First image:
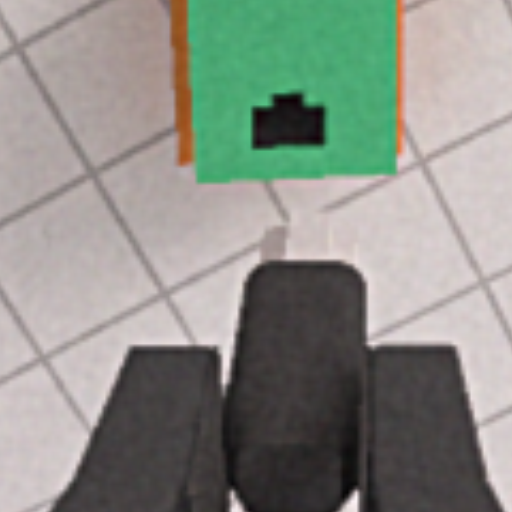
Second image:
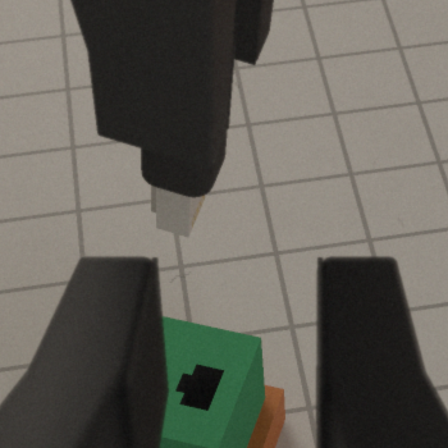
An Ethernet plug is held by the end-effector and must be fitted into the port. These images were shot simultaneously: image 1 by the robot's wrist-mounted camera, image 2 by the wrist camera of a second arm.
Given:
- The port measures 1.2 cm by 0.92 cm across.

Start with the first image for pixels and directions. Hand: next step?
Swing the Ethernet plug's tail end 6 degrees right and 9 degrees up in the image, pivoting on its tip. Shift the Ethernet plug 0.5 mm up in the image. Then push it straight in.
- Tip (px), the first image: (312, 249)
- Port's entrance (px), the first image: (288, 126)
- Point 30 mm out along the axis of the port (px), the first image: (297, 179)
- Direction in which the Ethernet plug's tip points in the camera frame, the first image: [0.00, -0.55, 0.83]
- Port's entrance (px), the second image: (202, 387)
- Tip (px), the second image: (182, 210)
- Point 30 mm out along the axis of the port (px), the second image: (191, 305)
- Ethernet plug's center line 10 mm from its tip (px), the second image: (183, 180)
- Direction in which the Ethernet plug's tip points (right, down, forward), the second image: [-0.11, 0.51, 0.85]
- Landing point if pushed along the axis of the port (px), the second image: (205, 386)
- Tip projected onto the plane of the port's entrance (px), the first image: (291, 130)

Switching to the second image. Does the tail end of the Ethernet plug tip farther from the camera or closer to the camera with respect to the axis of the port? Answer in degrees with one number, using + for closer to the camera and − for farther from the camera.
9
